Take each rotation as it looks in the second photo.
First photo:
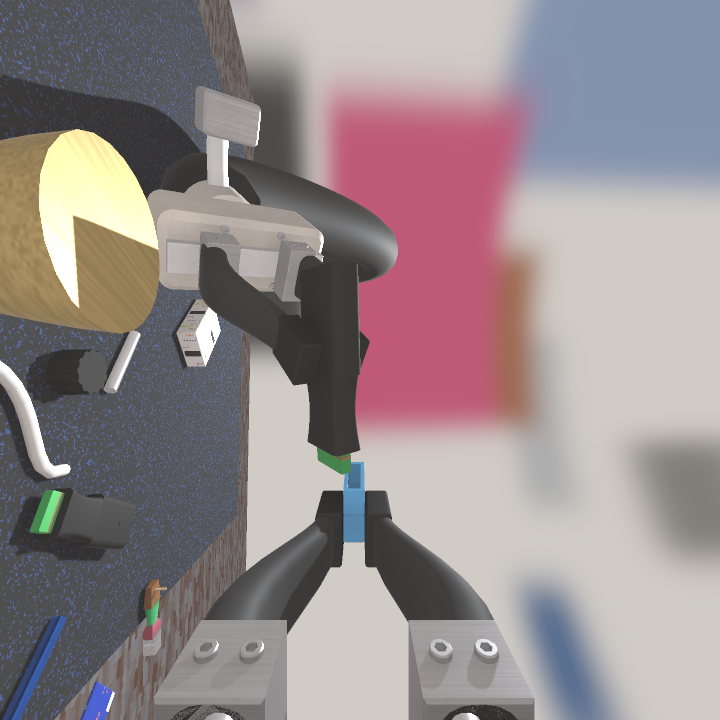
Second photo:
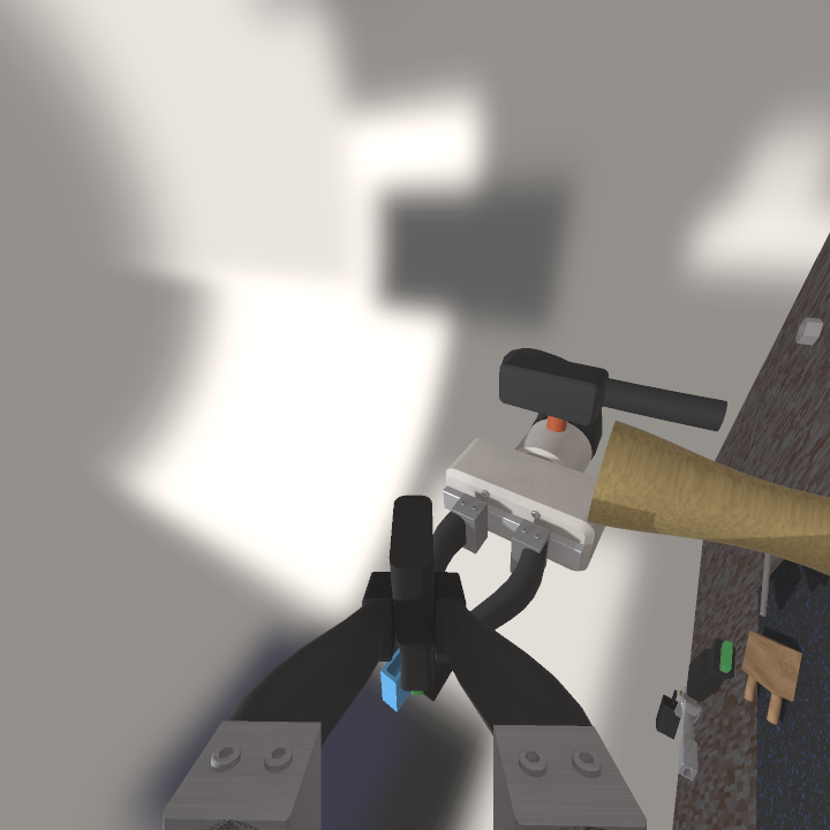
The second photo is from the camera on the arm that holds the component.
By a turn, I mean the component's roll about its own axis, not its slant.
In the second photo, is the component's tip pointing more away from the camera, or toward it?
Away
